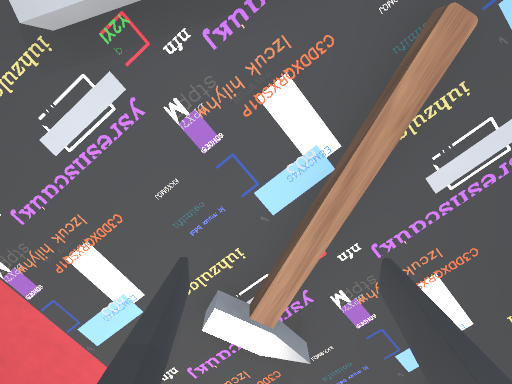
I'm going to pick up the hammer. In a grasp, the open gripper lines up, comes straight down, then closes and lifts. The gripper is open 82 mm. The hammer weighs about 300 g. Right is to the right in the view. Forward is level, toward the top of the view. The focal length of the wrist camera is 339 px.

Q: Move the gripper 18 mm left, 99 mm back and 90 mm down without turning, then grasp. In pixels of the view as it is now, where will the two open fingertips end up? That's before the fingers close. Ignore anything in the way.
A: [195, 320] and [301, 320]

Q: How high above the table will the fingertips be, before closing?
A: 7 mm

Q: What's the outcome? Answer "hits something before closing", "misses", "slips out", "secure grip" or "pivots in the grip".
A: secure grip

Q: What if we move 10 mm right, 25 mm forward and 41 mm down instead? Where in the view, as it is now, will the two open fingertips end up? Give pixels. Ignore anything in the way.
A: [219, 187] and [377, 188]

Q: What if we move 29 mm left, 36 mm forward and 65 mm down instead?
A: [155, 155] and [297, 156]

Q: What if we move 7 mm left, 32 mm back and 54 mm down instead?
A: [197, 269] and [331, 270]

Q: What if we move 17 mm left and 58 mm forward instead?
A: [134, 137] and [353, 138]
